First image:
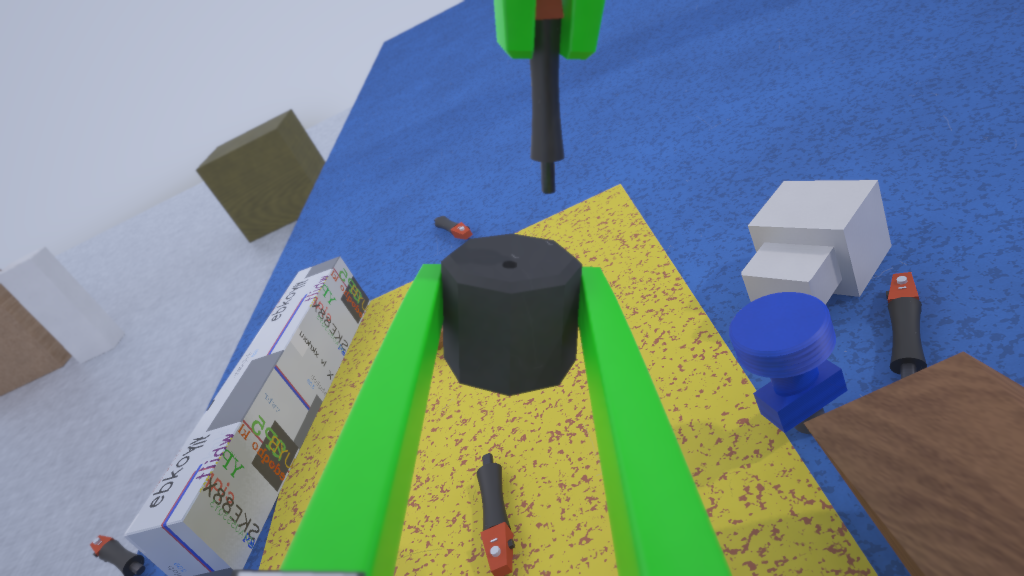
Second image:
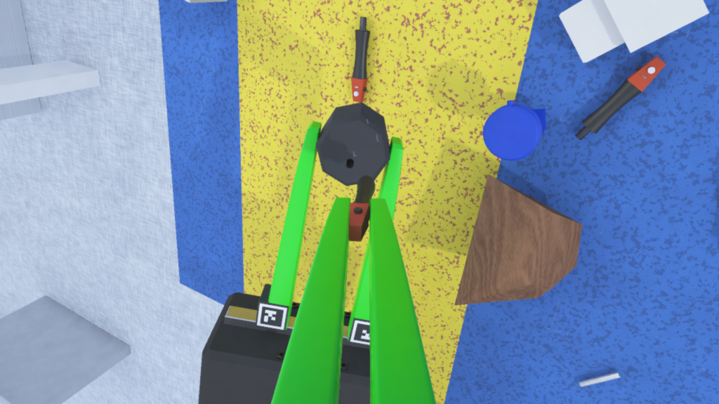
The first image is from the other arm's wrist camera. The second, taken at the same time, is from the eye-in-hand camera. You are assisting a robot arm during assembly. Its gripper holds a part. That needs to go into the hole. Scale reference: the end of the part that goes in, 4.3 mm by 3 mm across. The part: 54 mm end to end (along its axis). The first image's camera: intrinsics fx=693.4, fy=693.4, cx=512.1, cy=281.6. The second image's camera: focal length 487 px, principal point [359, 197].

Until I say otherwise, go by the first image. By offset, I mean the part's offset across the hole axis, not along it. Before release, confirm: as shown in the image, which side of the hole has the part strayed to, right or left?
Right
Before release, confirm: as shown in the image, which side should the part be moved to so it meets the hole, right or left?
Left
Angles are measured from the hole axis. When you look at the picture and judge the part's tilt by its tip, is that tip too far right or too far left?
The tip is too far right.
